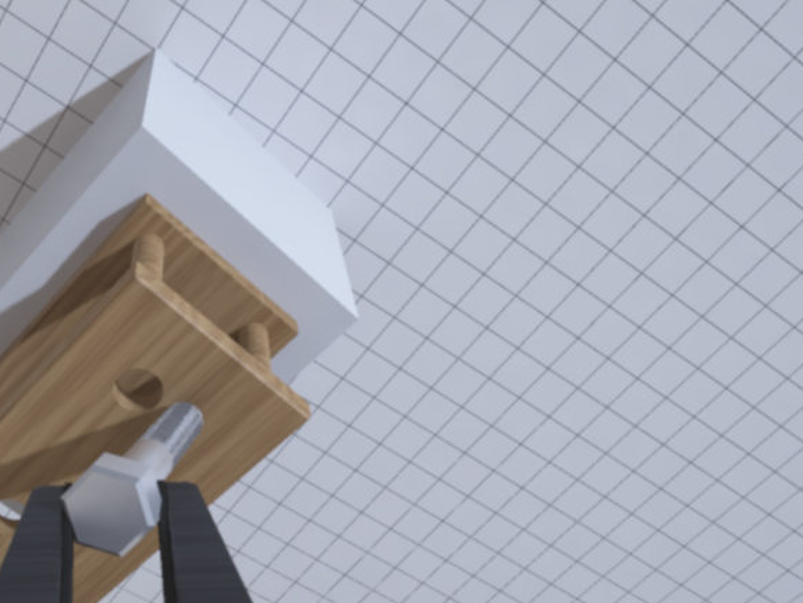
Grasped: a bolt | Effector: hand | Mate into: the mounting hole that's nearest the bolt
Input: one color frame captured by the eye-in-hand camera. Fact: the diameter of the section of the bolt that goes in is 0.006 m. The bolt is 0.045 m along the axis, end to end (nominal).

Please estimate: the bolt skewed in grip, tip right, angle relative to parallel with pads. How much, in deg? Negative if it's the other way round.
15
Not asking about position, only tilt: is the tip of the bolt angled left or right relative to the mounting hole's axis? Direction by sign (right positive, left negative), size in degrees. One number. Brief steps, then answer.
Tip at (183, 420)
30 mm back along its center line: (138, 475)
If it were straight, that would be at (178, 548)
The difference has a component of 45.9 px left
At about 8.15 px/mm, that's 45.9 / 8.15 = 5.6 mm
Its rear end leans asin(5.6 / 30) = 11° that way, so its tip points right
Final answer: 11
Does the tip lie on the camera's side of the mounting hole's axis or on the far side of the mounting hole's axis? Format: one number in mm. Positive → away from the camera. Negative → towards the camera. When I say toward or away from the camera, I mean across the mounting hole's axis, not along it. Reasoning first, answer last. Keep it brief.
Tip at (183, 420), mounting hole at (138, 390)
Gap along the axis ≈ 2.2 mm
Pushed straight in, it lands at (183, 412)
Its miss has a component of 18.7 px away from the camera
Scale that way ≈ 5.79 px/mm
Offset = 18.7 / 5.79 = 3.2 mm
Final answer: 3.2
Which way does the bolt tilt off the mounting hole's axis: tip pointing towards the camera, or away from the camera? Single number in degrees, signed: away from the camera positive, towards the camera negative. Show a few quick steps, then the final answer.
Tip at (183, 420)
30 mm back along its center line: (138, 475)
If it were straight, that would be at (178, 548)
The difference has a component of 60.0 px towards the camera
At about 6.52 px/mm, that's 60.0 / 6.52 = 9.2 mm
Its rear end leans asin(9.2 / 30) = 18° that way, so its tip points away from the camera
Final answer: 18
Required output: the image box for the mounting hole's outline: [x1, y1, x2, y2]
[113, 368, 163, 412]
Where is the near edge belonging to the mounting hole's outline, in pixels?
(139, 368)
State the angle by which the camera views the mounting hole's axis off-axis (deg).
30
